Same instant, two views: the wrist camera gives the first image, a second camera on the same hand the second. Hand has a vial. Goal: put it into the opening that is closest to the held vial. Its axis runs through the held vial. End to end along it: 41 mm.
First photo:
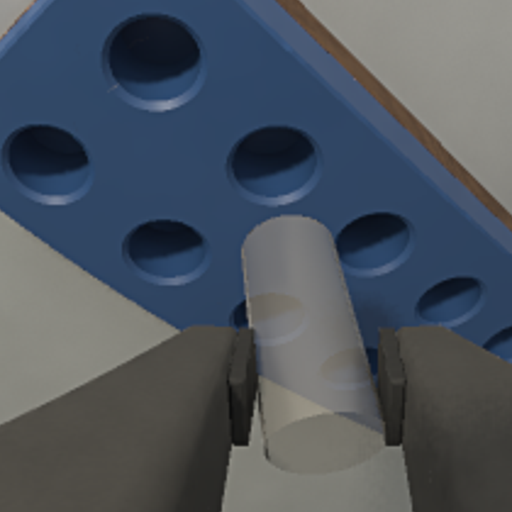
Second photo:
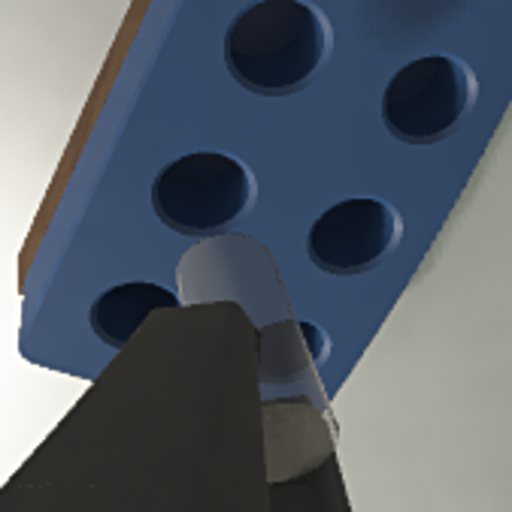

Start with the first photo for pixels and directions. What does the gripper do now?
It's lined up and straight, so push it straight in.
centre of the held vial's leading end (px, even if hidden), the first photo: (287, 247)
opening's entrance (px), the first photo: (275, 167)
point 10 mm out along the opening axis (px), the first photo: (280, 195)
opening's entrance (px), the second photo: (204, 194)
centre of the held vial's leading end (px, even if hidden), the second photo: (225, 269)
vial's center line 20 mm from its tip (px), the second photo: (245, 343)
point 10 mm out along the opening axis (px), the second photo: (211, 220)
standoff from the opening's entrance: 25.3 mm
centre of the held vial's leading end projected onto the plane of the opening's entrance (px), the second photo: (206, 196)
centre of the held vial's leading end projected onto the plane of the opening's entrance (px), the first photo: (272, 167)

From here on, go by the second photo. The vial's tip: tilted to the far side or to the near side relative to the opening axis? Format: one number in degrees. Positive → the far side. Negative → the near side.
0
